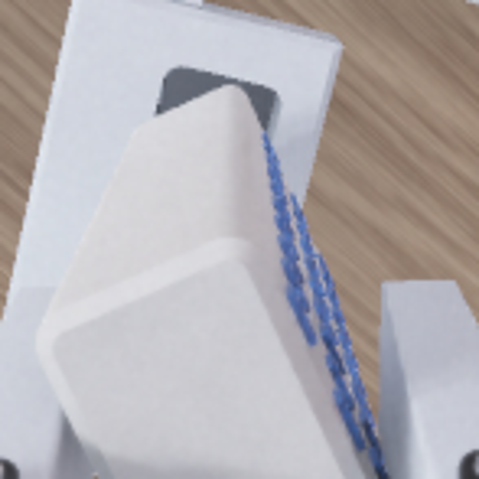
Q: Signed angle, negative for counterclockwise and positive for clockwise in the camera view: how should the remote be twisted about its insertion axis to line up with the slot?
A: 38°

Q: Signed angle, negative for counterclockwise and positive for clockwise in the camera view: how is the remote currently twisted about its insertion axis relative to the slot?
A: -38°

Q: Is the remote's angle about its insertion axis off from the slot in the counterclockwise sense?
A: Yes.

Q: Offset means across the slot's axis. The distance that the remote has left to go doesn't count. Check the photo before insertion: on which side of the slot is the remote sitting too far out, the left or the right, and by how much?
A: The right, 6 mm

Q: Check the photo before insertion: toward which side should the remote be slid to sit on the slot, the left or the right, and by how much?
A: The left, 6 mm

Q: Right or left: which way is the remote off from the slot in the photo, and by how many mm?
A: Right, 6 mm

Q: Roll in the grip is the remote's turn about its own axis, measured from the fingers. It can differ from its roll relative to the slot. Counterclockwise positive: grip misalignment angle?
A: +24°

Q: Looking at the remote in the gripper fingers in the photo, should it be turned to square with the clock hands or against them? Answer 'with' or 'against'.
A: with

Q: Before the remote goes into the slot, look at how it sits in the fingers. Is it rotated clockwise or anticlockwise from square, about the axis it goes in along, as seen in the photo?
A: It's rotated anticlockwise from square.

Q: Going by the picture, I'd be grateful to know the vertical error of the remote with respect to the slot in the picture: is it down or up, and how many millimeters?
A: Down, 2 mm

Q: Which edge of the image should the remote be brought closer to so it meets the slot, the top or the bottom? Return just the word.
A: top

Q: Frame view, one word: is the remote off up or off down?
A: down
